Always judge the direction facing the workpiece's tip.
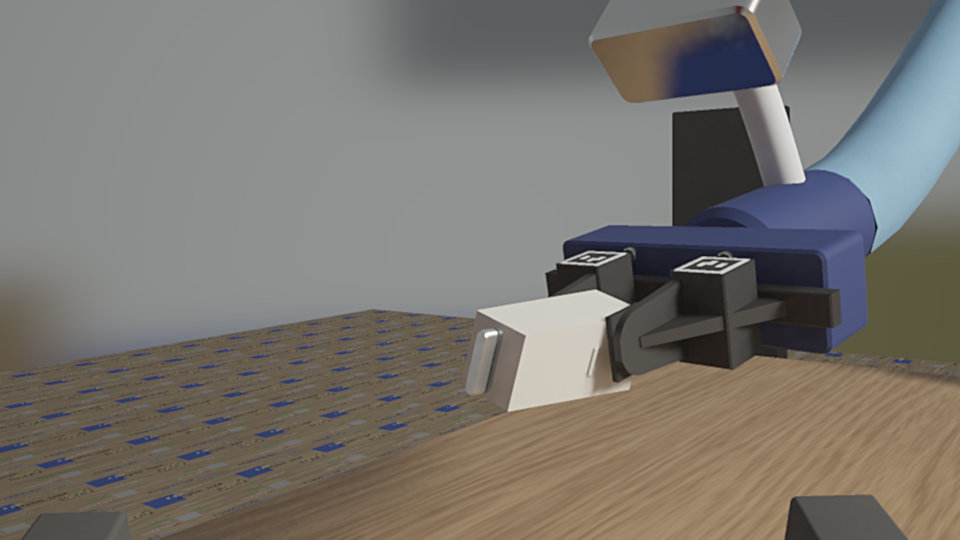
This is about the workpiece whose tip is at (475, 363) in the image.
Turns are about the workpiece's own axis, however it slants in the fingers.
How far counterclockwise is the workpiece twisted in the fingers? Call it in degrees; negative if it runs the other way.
-16.1
